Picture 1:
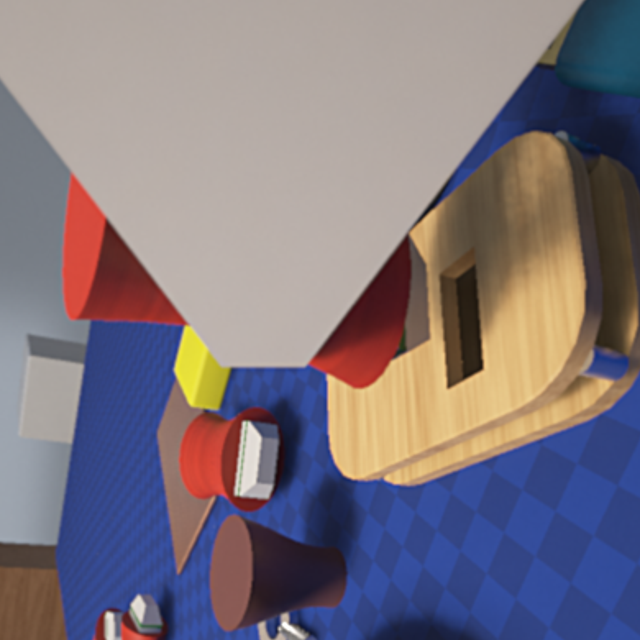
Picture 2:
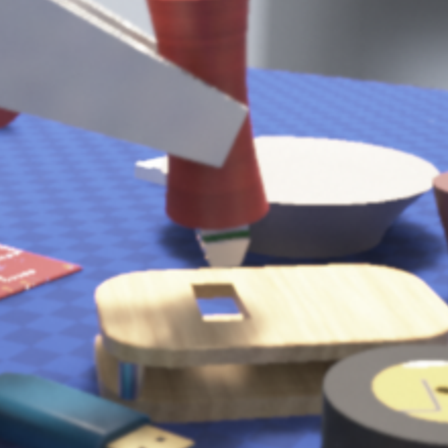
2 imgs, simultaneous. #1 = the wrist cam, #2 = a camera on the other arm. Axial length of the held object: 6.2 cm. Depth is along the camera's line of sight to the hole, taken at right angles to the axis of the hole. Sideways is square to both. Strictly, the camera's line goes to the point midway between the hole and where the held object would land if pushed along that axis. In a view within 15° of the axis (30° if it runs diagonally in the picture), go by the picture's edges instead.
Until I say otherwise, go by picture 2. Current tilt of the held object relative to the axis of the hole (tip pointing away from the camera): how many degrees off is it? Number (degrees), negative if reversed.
1
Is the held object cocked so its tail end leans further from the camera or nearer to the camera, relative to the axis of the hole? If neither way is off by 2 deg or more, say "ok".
ok
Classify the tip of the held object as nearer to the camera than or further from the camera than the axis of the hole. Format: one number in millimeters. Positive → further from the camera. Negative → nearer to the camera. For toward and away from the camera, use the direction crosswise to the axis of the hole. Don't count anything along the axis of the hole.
0.0
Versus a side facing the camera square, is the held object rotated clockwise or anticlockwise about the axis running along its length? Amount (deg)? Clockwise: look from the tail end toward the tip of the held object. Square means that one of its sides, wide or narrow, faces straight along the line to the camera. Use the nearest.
anticlockwise, 7 deg
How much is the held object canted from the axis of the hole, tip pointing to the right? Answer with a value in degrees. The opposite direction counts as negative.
7
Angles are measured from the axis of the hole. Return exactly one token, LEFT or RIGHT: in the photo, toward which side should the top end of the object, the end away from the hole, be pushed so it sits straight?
RIGHT
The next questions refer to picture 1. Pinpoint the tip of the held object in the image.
[416, 308]
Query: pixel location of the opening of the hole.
[460, 319]
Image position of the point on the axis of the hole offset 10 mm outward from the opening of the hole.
[417, 308]
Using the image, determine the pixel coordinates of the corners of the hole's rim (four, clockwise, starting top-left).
[438, 274], [474, 245], [484, 369], [446, 390]
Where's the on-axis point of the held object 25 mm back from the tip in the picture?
[305, 271]
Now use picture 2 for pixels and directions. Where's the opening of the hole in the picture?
[219, 299]
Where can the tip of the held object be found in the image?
[221, 257]
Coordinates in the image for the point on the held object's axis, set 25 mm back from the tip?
[211, 151]
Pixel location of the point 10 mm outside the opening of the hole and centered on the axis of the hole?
[220, 258]
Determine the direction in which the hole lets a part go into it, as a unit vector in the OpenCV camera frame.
[-0.05, 0.98, 0.17]
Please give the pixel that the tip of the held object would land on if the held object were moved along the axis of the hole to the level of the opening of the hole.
[219, 300]
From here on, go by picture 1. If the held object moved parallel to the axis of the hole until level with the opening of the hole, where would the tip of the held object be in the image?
[460, 319]
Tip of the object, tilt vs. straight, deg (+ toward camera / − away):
-6°
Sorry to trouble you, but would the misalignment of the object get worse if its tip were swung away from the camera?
Yes
